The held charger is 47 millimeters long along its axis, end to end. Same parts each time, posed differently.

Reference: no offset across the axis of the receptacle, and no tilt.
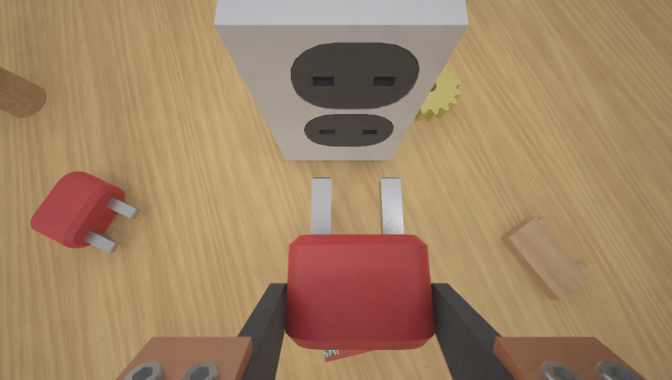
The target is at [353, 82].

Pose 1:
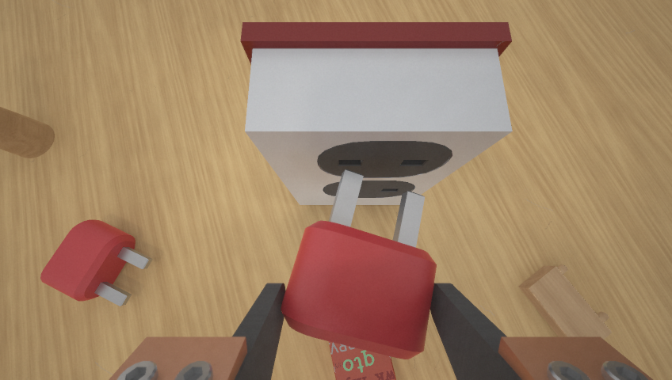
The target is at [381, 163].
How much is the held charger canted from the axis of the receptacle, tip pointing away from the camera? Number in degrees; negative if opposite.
6
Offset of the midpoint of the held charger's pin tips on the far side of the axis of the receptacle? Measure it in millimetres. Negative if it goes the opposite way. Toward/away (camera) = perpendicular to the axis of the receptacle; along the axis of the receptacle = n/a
-2.2
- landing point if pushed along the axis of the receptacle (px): [382, 160]
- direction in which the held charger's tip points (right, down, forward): [0.26, -0.92, 0.28]
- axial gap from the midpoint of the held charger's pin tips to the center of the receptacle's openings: 8.1 mm

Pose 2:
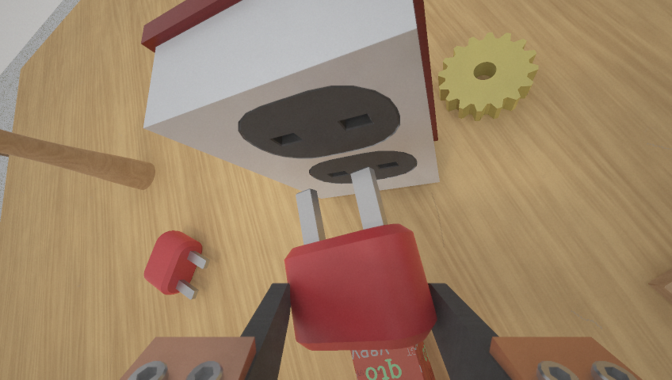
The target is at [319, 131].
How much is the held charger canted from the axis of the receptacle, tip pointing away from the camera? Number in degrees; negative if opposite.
1
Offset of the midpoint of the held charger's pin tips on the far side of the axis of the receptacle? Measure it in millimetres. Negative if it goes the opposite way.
14.0
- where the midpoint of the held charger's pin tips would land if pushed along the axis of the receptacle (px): [330, 150]
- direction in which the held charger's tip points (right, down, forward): [-0.20, -0.95, 0.26]
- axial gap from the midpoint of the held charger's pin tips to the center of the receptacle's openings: 10.8 mm

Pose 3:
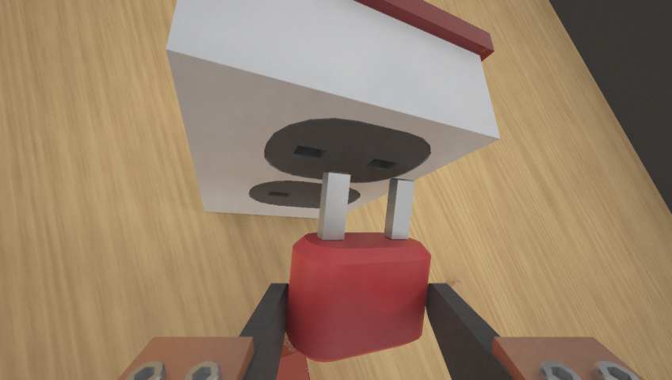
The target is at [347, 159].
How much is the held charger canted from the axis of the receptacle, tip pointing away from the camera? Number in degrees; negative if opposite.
-20
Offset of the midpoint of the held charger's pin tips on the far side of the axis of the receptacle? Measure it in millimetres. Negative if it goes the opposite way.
4.0
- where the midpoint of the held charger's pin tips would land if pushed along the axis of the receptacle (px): [370, 163]
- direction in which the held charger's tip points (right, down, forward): [0.10, -0.99, -0.05]
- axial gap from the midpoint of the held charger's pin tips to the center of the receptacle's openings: 3.7 mm

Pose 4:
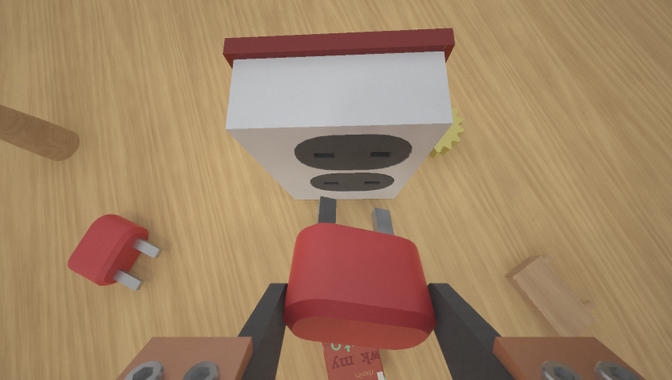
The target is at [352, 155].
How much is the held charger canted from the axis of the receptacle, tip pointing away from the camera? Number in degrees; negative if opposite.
34
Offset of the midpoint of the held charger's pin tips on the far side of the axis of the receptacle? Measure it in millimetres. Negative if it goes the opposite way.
6.2
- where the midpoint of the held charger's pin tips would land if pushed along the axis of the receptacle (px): [353, 161]
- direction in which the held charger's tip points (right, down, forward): [0.02, -0.67, 0.74]
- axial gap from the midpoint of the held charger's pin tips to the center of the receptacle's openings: 18.8 mm

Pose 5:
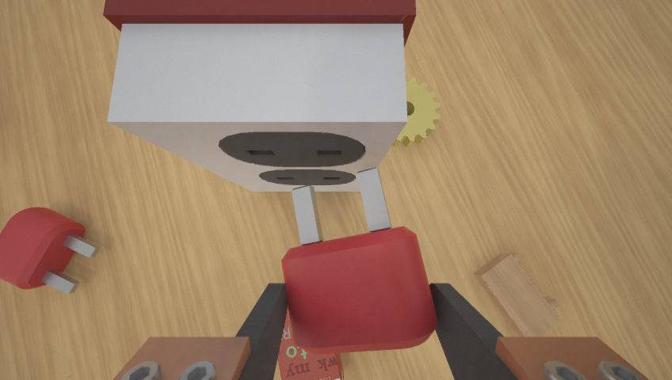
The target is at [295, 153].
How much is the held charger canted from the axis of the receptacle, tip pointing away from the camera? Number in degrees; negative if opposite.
2
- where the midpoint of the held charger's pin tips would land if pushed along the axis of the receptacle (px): [333, 153]
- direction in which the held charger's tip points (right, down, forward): [-0.19, -0.97, 0.17]
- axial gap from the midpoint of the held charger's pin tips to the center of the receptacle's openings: 8.5 mm

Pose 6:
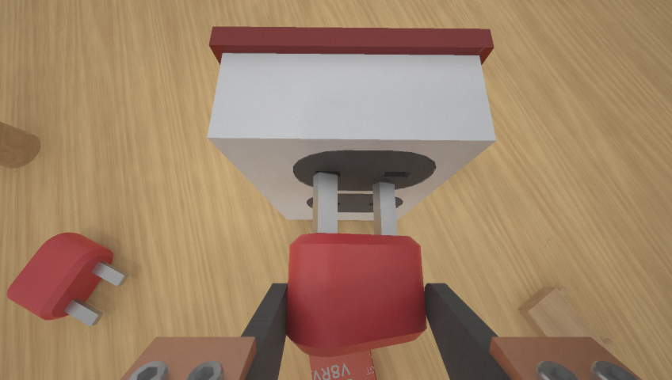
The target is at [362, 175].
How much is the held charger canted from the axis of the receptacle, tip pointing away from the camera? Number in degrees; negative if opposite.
-4
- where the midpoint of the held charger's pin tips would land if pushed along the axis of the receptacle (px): [356, 175]
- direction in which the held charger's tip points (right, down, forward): [0.00, -0.97, 0.24]
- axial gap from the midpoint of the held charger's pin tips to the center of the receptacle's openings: 1.3 mm

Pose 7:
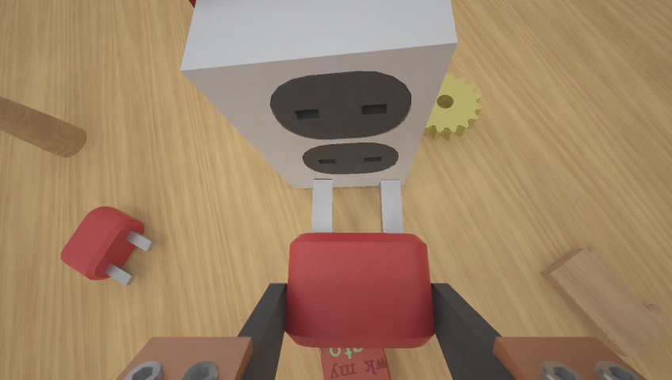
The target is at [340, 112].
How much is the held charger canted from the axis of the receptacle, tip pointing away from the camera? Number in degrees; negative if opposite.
0
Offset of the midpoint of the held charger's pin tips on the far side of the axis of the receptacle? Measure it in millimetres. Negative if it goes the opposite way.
7.9
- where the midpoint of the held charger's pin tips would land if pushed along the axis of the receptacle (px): [355, 125]
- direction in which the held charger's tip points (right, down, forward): [0.01, -0.96, 0.30]
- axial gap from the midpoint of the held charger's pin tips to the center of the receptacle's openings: 20.9 mm
